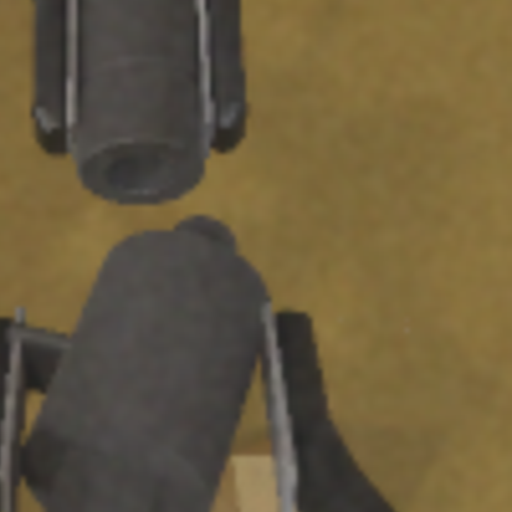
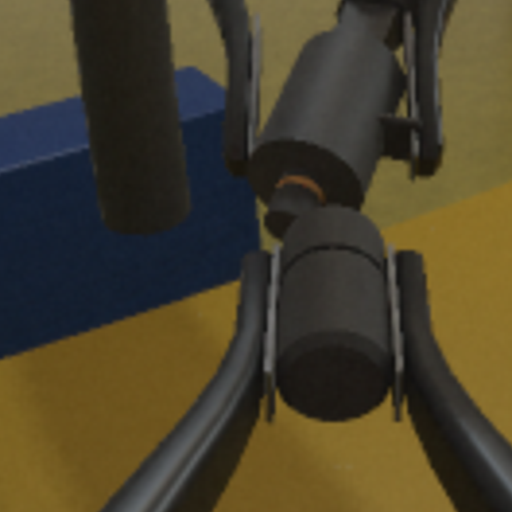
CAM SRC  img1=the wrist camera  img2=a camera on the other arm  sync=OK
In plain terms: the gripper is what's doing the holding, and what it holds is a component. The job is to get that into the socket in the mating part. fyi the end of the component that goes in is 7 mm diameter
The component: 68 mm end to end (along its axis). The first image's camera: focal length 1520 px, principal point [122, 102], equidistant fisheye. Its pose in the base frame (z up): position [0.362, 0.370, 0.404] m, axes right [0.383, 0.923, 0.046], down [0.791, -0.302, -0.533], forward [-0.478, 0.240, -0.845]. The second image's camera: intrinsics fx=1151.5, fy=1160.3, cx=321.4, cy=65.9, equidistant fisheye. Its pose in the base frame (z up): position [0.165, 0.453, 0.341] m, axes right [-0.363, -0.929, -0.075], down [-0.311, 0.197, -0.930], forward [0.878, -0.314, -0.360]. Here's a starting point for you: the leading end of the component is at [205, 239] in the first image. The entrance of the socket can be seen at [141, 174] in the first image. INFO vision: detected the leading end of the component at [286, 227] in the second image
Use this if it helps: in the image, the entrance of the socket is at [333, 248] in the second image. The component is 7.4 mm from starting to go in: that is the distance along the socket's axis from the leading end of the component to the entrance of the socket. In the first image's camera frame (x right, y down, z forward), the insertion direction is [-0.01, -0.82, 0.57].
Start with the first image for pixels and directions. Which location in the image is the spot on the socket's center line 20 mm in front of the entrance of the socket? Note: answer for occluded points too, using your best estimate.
[145, 343]

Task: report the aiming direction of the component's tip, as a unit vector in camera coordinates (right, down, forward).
[0.28, -0.60, 0.75]

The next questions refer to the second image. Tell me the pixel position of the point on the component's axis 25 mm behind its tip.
[336, 110]

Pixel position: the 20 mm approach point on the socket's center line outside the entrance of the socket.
[332, 175]

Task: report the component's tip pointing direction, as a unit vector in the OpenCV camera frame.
[-0.29, 0.63, -0.72]

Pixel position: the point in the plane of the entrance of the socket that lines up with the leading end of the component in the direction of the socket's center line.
[284, 256]

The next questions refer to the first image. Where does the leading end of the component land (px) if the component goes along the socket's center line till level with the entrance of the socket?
[202, 180]

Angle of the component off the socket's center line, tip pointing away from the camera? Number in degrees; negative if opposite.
17.5

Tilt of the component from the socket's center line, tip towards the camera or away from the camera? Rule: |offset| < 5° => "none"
away

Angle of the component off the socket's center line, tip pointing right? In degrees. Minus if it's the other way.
16.2

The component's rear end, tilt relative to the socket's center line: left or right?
left

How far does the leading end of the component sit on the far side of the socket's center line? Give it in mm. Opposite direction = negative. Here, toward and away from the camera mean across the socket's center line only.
2

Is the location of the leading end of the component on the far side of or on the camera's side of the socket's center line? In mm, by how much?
2 mm to the far side
